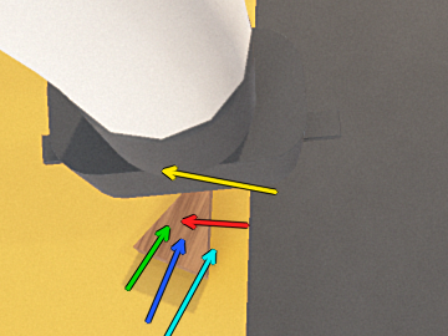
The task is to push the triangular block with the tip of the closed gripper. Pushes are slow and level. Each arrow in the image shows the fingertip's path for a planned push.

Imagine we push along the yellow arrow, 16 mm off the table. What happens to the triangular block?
It slides, and turns counterclockwise by about 45° (seen from above).
